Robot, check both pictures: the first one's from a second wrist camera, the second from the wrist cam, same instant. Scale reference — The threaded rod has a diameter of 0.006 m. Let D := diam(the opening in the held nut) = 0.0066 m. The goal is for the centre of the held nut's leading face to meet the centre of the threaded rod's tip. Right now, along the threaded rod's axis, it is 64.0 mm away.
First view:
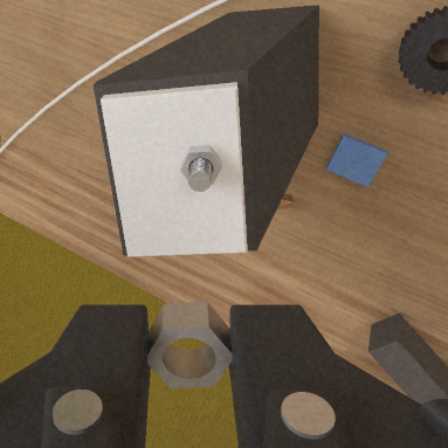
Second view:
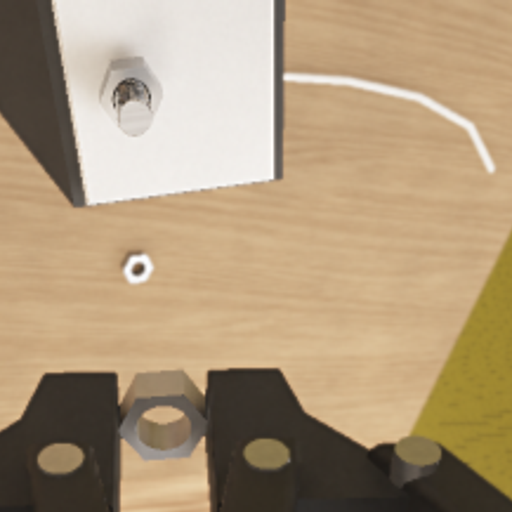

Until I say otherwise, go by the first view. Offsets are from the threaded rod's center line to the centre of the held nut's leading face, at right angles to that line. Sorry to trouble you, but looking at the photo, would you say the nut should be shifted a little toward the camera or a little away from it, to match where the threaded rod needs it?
away
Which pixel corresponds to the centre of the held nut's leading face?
x=188, y=330
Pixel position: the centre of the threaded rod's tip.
x=199, y=182
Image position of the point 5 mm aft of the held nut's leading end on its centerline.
x=189, y=358
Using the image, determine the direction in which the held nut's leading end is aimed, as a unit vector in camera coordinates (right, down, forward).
[0.06, -0.43, 0.90]
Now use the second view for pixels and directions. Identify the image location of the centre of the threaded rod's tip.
x=135, y=118
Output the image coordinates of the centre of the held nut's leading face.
x=163, y=402
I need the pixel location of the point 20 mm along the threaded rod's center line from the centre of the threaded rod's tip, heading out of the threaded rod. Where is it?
x=144, y=172
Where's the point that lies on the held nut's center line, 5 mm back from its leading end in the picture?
x=163, y=428
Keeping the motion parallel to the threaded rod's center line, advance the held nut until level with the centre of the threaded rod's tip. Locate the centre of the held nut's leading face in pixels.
x=129, y=170
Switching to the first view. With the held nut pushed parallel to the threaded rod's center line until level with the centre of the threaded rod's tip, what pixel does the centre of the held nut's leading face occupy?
x=204, y=151
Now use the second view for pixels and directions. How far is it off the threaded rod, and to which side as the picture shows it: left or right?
2.3 mm to the left
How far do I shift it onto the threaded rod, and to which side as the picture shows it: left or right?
2.3 mm to the right
